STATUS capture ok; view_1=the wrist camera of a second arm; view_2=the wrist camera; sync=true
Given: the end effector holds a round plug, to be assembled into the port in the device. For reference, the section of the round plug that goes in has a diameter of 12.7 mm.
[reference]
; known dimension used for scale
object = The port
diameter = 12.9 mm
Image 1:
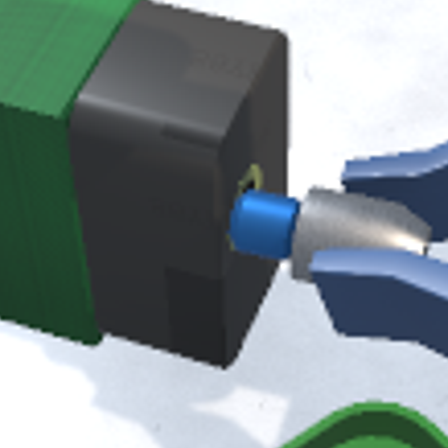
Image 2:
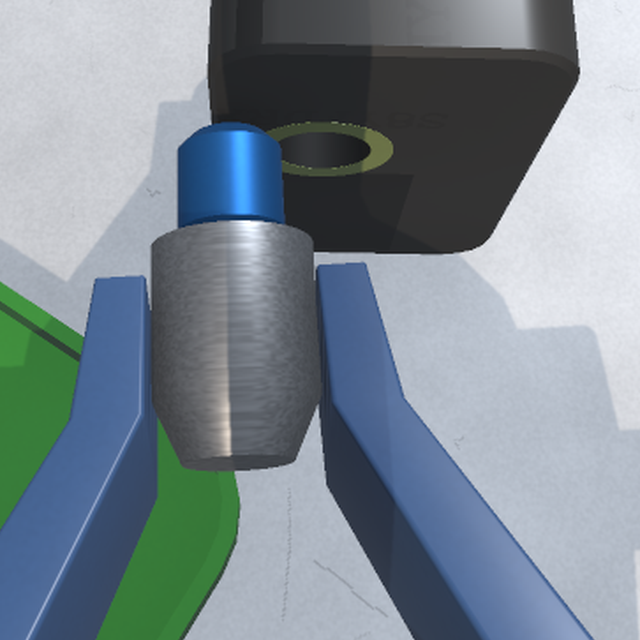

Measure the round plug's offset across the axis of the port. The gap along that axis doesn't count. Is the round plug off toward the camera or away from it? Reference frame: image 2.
toward
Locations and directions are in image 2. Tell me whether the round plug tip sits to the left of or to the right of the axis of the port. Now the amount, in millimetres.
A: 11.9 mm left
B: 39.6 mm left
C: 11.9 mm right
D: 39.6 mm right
A
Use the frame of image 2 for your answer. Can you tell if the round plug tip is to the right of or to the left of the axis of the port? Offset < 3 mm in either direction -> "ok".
Left
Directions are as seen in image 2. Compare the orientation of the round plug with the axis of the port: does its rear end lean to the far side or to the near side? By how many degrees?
0°
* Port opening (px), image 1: x=244, y=208
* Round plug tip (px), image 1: x=235, y=218
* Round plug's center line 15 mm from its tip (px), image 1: x=307, y=233
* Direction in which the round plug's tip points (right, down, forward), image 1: [-0.95, -0.23, 0.22]
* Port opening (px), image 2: x=321, y=150
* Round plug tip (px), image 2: x=228, y=136
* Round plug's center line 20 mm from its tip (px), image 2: x=233, y=297
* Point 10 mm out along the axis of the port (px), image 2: x=321, y=223
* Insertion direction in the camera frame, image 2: [0.01, -0.90, 0.43]
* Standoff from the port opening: 2.6 mm
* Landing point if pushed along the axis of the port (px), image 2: x=229, y=117
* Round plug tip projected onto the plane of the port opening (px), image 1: x=223, y=214
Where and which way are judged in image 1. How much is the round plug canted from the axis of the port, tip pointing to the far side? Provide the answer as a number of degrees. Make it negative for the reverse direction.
-2
